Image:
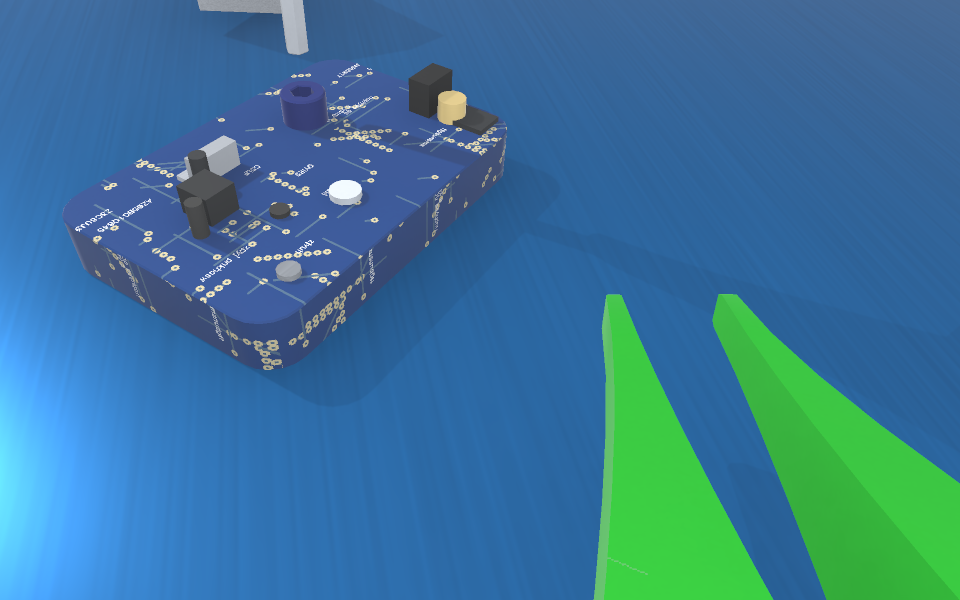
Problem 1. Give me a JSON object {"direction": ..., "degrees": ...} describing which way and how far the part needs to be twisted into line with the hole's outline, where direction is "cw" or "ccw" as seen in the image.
{"direction": "ccw", "degrees": 8.2}
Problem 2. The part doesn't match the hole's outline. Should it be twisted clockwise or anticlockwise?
anticlockwise
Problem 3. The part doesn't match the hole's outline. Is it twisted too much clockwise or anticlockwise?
clockwise
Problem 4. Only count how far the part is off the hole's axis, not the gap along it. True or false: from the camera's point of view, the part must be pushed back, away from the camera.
False
